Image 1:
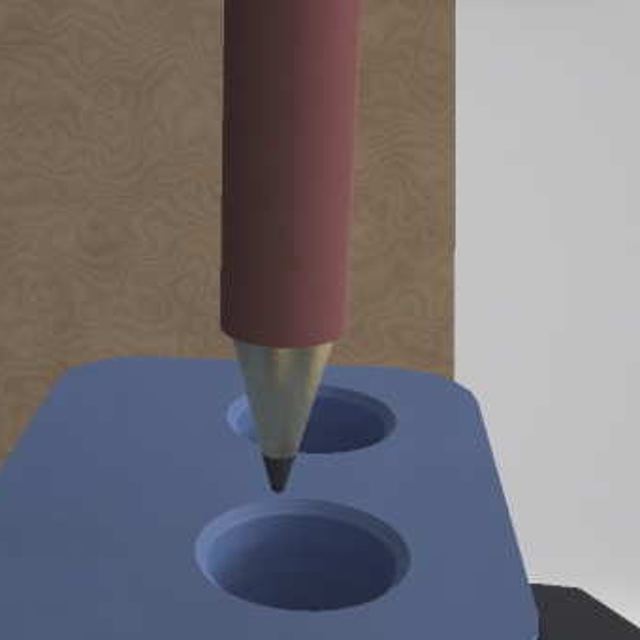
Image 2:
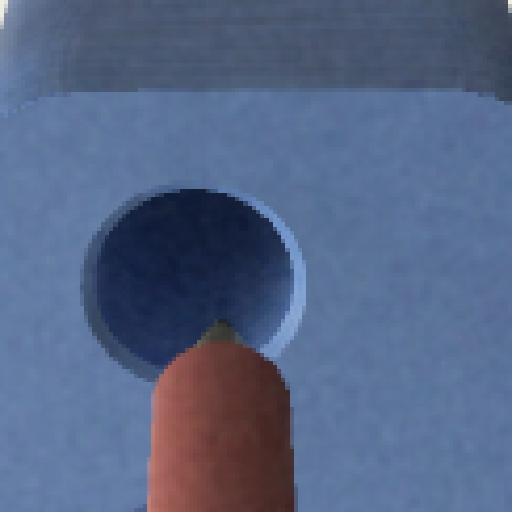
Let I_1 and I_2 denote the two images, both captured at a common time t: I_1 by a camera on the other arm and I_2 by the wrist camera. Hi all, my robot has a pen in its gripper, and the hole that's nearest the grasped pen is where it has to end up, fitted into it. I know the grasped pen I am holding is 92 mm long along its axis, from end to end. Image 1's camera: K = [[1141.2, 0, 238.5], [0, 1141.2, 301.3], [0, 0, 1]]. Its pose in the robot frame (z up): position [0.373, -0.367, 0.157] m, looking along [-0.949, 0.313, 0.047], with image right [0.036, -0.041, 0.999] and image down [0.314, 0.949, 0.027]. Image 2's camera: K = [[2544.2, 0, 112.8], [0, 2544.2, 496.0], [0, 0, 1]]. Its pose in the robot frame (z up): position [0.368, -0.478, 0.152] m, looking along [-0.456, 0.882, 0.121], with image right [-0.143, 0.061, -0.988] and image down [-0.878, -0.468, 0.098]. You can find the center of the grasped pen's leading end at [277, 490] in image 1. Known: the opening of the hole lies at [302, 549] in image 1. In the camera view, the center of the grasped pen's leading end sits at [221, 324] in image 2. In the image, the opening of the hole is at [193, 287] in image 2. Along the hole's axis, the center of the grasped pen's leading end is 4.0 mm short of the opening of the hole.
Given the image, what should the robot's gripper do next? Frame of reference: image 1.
Move the pen 2 mm to the right. Then guide it straight in.
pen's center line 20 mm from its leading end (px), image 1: [286, 199]
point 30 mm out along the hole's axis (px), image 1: [319, 104]
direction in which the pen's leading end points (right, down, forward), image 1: [-0.02, 0.95, 0.31]
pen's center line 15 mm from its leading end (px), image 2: [221, 429]
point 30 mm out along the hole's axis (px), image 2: [188, 506]
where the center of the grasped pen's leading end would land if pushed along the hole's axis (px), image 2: [221, 298]
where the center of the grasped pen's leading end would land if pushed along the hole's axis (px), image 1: [276, 542]
